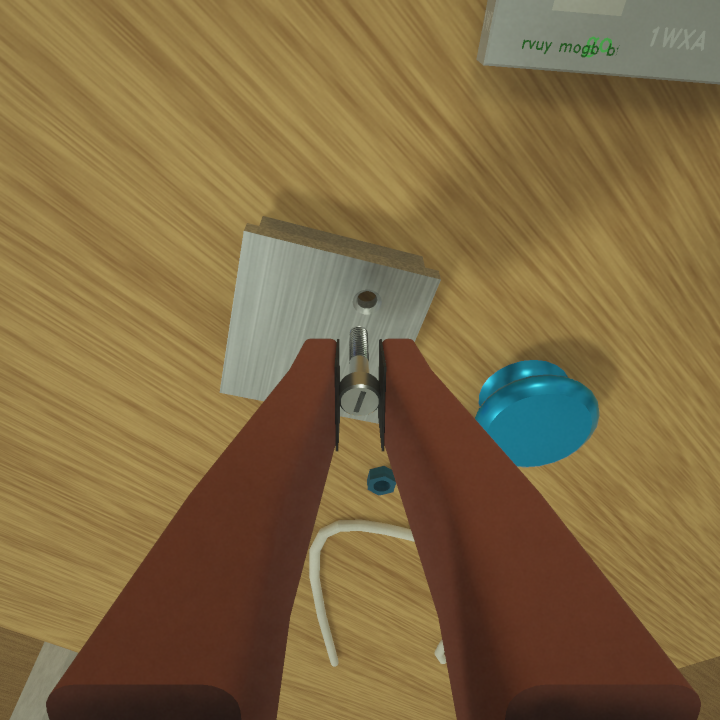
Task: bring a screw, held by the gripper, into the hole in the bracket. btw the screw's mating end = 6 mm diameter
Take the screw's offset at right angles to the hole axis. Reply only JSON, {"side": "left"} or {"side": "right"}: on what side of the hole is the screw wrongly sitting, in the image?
{"side": "left"}
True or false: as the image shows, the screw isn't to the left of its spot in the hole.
False
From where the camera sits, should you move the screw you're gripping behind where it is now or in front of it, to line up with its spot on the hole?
In front
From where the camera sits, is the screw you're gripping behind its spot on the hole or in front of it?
Behind
